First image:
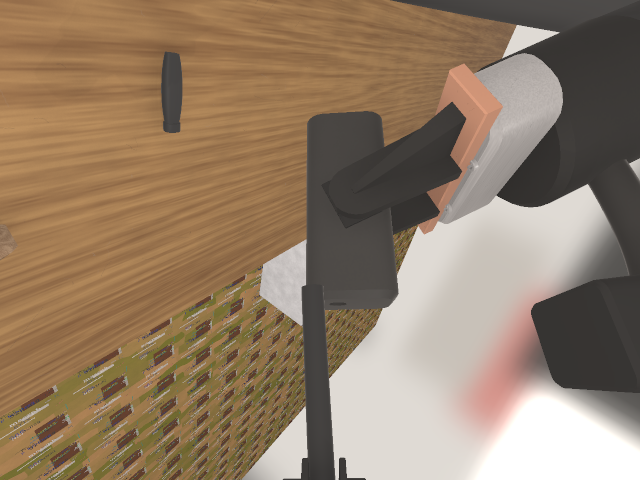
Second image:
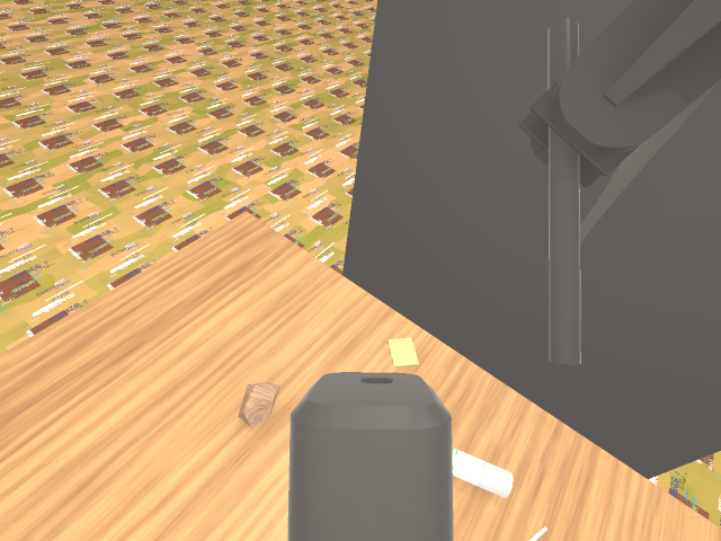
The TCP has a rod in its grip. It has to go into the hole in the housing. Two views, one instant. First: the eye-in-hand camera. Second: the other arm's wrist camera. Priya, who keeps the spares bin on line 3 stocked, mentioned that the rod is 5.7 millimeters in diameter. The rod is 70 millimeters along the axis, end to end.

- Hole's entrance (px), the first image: (337, 304)
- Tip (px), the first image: (312, 287)
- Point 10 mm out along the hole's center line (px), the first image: (338, 332)
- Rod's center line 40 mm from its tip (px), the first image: (321, 470)
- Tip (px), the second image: (564, 362)
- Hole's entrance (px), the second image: (376, 380)
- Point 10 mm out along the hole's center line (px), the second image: (376, 327)
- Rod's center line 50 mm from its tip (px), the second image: (563, 120)
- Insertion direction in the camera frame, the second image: [-0.01, 1.00, -0.09]
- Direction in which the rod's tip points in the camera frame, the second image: [-0.02, 1.00, -0.04]
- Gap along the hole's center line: 3.0 mm
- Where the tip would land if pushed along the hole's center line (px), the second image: (565, 377)
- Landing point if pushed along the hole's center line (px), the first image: (312, 275)
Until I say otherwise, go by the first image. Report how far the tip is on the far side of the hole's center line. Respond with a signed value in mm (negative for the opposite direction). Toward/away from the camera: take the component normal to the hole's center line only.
-37.9
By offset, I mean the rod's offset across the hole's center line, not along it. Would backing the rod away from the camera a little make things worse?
No
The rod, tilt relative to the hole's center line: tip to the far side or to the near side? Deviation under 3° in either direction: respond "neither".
neither
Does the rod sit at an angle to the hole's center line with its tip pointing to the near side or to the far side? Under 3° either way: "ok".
ok
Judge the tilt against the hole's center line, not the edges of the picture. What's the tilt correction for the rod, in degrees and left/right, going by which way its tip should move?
2.8° right
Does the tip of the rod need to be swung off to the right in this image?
Yes.
